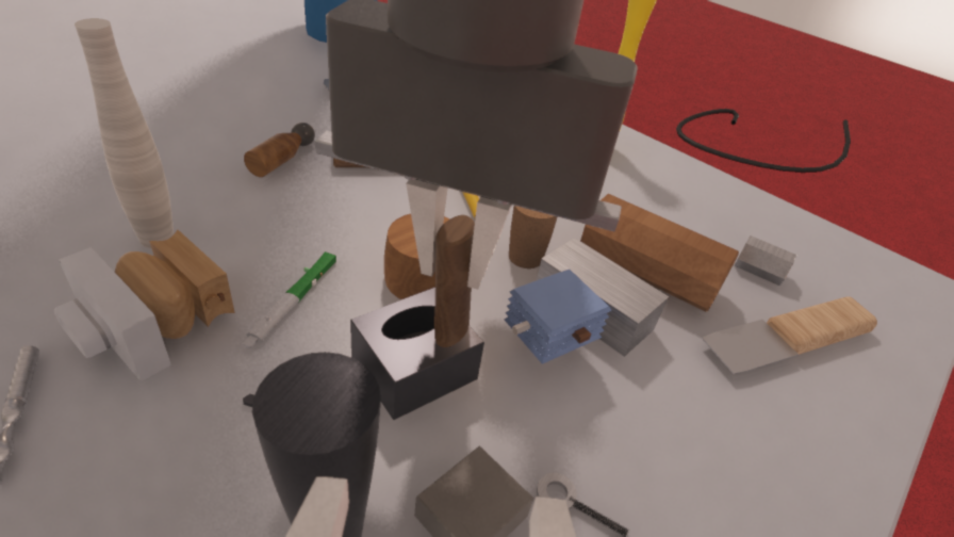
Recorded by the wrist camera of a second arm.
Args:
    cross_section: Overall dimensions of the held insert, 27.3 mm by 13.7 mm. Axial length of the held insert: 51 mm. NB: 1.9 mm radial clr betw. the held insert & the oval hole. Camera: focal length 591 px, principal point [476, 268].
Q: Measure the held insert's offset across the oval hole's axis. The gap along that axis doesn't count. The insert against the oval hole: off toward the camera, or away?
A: toward the camera
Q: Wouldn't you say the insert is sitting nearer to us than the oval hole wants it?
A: Yes
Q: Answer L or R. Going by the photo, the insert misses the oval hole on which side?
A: R
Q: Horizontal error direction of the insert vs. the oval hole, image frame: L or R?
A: R
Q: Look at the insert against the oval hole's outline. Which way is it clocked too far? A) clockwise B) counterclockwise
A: B
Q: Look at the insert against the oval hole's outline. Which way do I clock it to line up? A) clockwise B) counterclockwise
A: A
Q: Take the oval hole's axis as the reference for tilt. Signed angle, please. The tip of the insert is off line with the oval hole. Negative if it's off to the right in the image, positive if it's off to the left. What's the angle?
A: -4°
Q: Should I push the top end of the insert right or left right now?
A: Right
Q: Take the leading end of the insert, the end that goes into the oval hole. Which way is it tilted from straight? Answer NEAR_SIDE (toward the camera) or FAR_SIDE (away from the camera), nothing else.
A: NEAR_SIDE
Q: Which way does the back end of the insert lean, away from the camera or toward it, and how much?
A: Away from the camera, 9 degrees.
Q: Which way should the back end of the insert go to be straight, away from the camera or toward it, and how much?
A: Toward the camera, 9 degrees.
